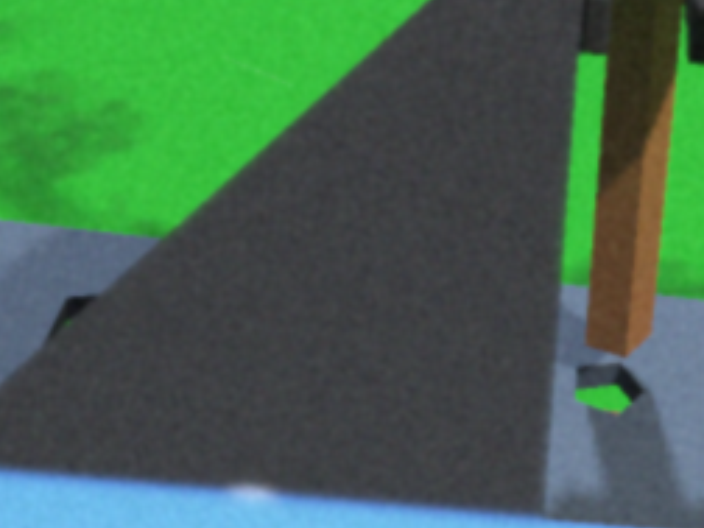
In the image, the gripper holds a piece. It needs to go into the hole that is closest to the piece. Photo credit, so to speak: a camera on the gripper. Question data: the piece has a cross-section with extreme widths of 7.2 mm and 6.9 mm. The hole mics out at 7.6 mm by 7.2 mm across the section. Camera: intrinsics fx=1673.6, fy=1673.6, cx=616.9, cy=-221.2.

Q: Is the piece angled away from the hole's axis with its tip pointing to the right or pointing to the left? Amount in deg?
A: Right, 2°
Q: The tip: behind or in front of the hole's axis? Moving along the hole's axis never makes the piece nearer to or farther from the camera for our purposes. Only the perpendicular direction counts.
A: Behind
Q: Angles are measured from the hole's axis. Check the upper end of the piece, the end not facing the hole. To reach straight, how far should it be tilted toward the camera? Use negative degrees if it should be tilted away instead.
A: -4°
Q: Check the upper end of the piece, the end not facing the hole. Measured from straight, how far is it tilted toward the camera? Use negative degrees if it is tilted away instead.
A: 4°
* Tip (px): [615, 333]
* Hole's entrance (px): [607, 385]
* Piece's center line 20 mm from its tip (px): [627, 183]
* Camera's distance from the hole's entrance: 18.6 cm
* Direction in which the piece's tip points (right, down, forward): [-0.06, 0.89, 0.45]
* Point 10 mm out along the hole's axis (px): [617, 310]
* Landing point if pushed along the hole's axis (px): [609, 375]
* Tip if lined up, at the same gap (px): [612, 344]
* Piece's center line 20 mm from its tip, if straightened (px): [637, 176]
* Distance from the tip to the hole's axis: 1.6 mm
